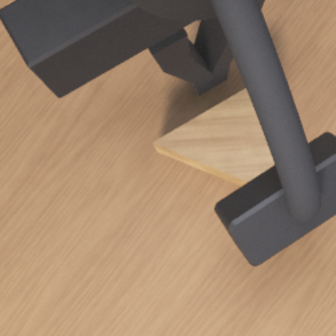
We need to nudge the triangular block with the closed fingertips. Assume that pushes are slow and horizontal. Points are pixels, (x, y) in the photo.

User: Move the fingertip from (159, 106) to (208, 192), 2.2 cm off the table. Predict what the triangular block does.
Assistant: It slides, and turns counterclockwise by about 60° (seen from above).
